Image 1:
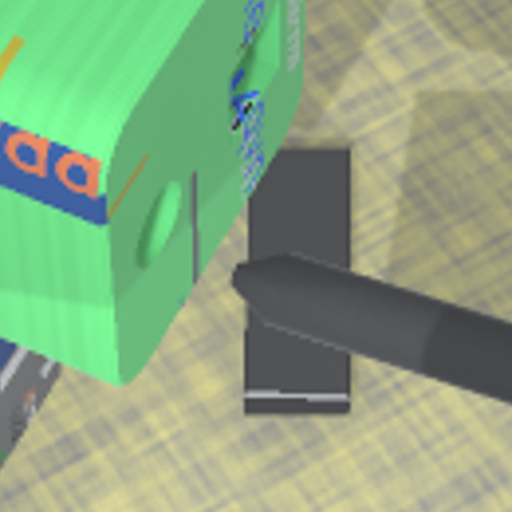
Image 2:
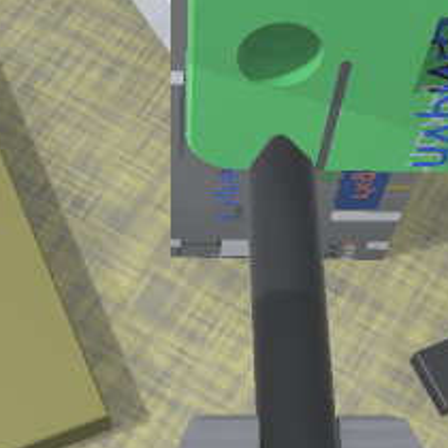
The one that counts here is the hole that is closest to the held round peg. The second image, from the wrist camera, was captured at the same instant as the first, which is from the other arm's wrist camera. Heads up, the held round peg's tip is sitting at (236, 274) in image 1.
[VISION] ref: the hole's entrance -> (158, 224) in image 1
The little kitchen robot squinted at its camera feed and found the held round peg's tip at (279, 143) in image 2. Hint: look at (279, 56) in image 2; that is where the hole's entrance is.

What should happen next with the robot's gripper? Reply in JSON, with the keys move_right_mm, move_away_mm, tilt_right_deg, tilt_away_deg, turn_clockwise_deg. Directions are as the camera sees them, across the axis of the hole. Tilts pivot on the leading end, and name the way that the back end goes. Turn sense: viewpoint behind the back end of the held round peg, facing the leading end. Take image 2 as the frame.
{"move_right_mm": 0.3, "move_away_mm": -3.8, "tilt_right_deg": -2, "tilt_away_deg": 6, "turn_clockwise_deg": 0}
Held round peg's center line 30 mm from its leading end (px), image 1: (489, 356)
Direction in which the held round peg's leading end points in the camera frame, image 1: [-0.90, -0.25, 0.34]
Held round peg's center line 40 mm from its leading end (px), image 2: (296, 437)
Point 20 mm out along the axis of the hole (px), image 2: (282, 199)
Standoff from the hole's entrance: 9.5 mm
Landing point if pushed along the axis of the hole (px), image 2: (277, 78)
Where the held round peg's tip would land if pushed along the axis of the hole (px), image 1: (160, 243)
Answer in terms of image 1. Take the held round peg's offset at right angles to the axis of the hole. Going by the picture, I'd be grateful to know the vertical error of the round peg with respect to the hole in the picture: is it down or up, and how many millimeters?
Down, 1.8 mm
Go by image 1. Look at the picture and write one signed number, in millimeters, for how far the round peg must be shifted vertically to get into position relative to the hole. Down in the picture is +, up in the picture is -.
-1.8 mm
